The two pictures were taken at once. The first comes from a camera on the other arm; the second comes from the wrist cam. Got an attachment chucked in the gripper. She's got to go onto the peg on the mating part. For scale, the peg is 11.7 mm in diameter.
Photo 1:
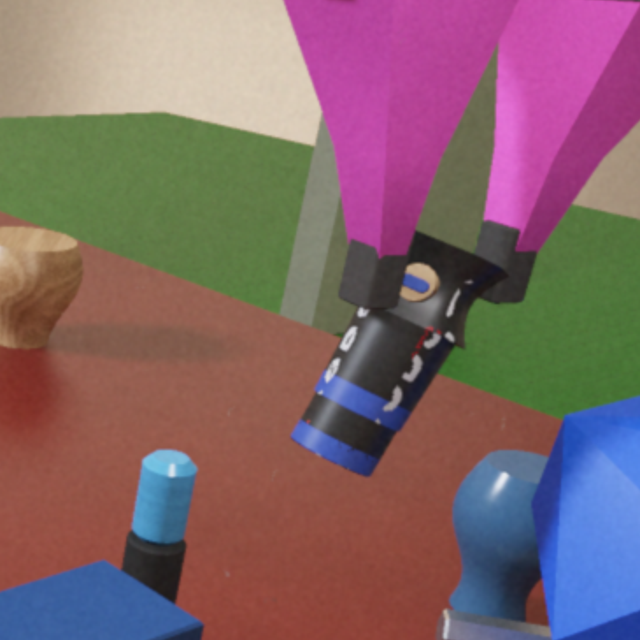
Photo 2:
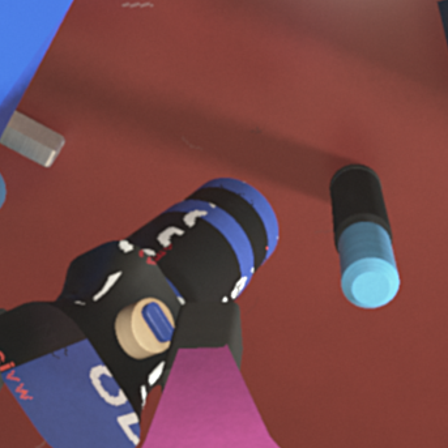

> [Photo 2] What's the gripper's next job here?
Tilt the attachment's rear end 23 degrees right and 2 degrees to the near side, pivoting on its leading end. Move the attachment 26 mm right and 18 mm to the far side. Then guide it straight on.
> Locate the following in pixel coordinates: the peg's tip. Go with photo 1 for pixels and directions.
[171, 457]
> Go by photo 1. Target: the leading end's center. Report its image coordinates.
[329, 457]
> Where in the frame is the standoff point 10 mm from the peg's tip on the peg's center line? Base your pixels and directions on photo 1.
[178, 414]
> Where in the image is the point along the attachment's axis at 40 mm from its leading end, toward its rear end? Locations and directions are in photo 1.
[431, 281]
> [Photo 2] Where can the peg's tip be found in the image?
[371, 288]
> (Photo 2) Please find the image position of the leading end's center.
[234, 221]
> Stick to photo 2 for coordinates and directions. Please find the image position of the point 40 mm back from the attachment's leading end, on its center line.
[94, 352]
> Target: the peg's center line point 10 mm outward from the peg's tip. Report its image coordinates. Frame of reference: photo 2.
[375, 317]
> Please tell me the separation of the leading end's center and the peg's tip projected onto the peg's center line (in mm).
6 mm
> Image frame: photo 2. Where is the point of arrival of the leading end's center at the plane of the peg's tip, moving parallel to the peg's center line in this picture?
[237, 207]
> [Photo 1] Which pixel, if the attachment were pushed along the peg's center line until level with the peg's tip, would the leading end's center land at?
[323, 484]
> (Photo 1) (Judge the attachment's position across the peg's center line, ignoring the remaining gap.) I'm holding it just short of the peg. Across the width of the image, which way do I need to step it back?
To the left.
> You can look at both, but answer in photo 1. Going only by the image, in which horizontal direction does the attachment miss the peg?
Rightward
